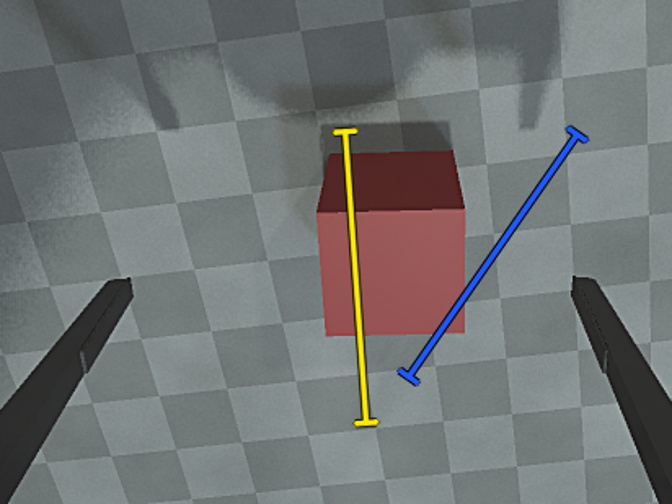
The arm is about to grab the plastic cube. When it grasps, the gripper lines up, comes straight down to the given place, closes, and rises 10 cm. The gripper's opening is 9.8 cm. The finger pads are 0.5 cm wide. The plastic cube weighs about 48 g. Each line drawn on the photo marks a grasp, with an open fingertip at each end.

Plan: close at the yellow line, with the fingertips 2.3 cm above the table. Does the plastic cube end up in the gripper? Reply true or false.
true
